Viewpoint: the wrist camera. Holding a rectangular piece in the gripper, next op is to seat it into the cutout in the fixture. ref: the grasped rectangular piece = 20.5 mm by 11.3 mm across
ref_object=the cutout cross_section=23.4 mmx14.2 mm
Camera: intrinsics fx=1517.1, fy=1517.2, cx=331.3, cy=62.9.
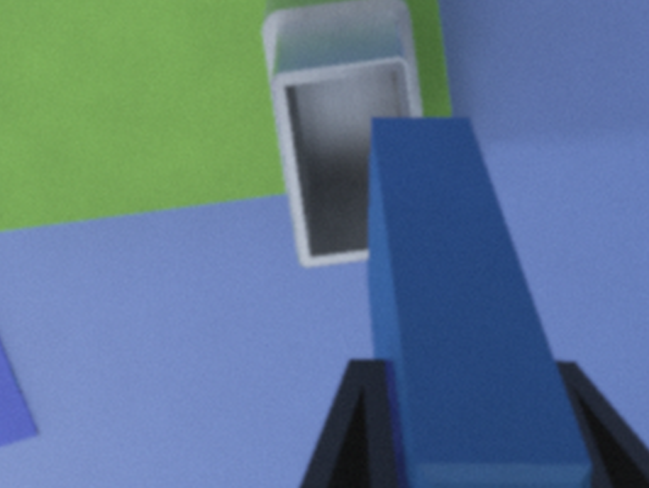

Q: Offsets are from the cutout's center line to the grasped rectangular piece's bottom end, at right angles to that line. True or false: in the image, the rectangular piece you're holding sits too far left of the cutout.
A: False
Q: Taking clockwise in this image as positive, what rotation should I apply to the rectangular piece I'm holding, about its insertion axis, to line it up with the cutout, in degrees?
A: -8.6°
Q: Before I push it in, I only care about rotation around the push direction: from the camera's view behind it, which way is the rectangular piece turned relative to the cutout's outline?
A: Clockwise
